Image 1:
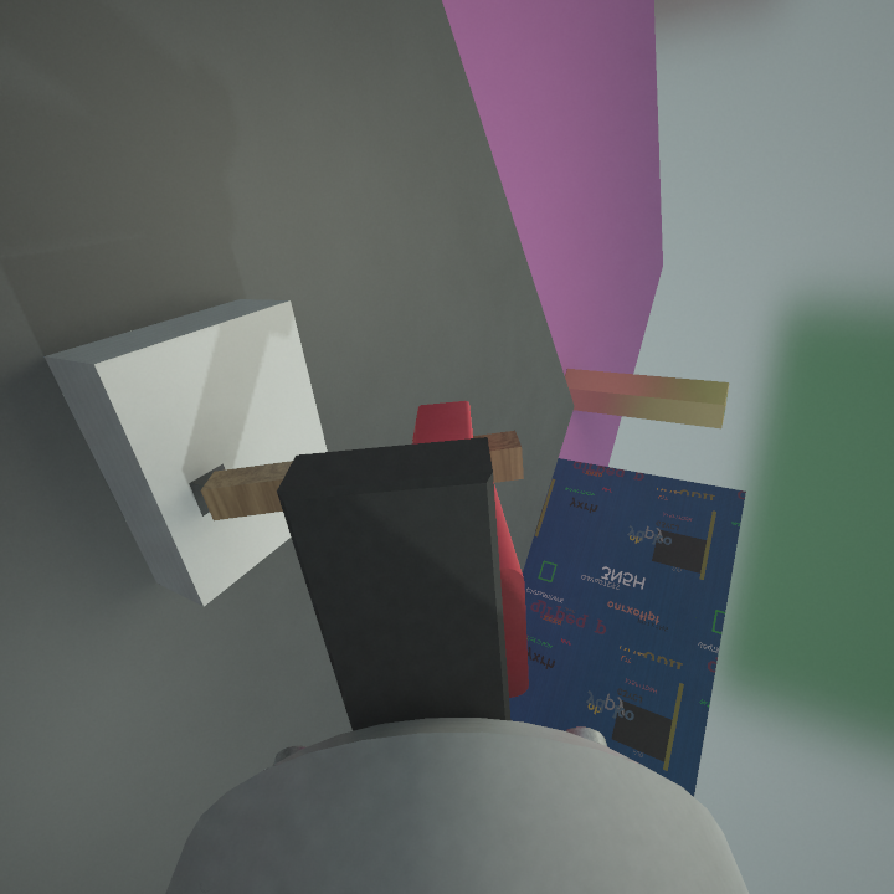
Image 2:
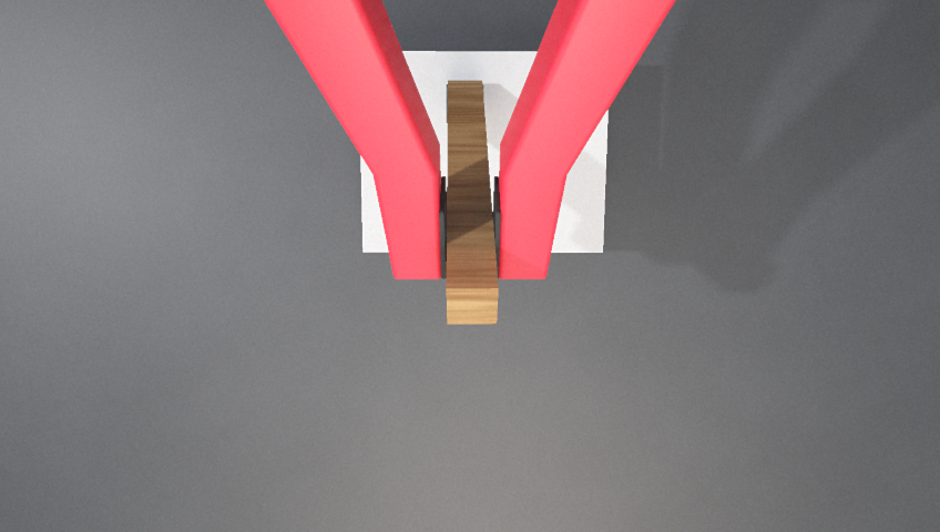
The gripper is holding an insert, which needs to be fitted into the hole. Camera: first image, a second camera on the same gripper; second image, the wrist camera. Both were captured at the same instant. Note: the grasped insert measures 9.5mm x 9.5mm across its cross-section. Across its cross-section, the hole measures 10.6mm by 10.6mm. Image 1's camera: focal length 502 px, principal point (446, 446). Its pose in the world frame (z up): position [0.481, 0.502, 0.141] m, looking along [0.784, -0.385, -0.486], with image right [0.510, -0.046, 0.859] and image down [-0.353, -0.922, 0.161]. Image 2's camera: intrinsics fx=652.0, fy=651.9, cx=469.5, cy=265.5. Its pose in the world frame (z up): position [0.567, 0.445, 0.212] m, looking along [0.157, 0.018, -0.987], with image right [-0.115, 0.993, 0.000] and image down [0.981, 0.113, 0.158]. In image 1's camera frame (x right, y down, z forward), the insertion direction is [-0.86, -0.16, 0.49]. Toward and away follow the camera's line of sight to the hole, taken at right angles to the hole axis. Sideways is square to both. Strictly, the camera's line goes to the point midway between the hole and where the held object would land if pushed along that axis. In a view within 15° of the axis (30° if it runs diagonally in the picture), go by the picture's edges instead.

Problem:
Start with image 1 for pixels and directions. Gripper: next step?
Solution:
Tilt the insert's rear end 25 deg down in the image and 23 deg closer to the camera, pivoting on its leading end. Shift the insert 1.4 mm up in the image and 1.2 mm farther from the camera. Then slide it straight in.
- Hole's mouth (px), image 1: (212, 489)
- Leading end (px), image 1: (213, 495)
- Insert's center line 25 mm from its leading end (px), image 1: (306, 483)
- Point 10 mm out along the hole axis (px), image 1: (237, 497)
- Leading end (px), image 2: (465, 96)
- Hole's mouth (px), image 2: (465, 103)
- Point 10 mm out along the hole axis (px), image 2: (464, 100)
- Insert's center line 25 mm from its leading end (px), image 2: (466, 144)
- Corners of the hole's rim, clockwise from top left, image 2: (446, 84), (484, 84), (483, 123), (446, 123)
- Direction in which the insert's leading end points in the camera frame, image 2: [-0.02, -0.67, 0.74]
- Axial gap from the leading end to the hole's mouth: 2.8 mm
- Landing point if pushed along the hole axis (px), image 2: (465, 97)
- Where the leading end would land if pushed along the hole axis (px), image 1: (207, 493)
